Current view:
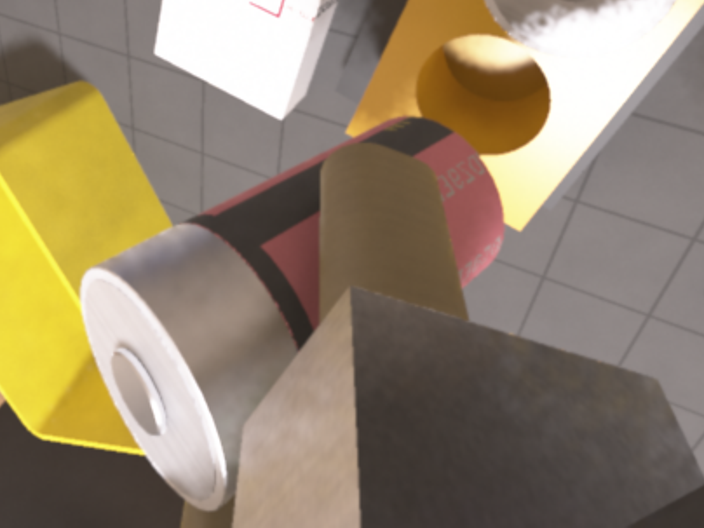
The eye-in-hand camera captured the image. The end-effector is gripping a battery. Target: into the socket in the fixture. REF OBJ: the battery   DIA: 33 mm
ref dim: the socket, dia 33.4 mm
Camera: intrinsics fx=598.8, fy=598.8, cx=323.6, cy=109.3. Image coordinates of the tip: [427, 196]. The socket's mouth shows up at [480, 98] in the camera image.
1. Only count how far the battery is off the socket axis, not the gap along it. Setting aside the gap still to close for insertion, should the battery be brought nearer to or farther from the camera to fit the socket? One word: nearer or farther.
nearer

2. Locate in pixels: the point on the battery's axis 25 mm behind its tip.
[338, 256]

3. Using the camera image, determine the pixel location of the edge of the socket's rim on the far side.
[458, 150]

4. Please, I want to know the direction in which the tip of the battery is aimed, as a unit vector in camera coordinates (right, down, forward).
[0.70, -0.30, 0.65]

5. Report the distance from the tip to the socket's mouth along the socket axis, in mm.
44

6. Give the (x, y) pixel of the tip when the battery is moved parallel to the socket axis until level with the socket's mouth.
[470, 98]

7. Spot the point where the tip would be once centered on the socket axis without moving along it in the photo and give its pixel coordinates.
[440, 198]
